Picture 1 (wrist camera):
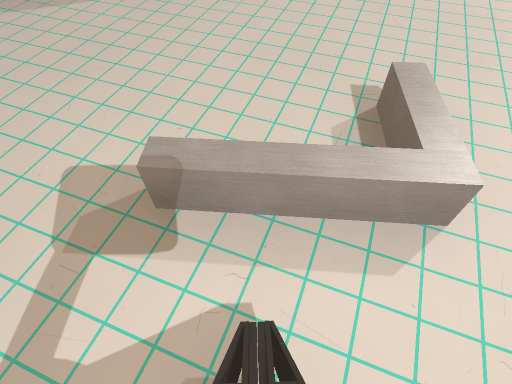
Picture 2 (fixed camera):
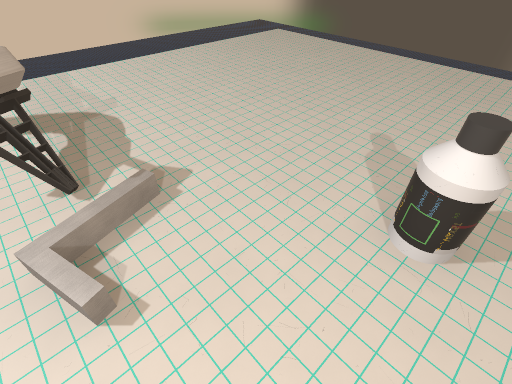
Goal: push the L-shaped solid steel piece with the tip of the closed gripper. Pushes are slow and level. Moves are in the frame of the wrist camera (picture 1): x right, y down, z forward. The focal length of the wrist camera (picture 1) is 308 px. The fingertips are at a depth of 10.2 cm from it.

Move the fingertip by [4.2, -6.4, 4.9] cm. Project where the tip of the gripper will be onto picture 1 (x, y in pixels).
[342, 159]

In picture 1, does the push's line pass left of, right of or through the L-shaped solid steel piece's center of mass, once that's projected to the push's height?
Through it

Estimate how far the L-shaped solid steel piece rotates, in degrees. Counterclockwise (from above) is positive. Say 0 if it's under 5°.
0
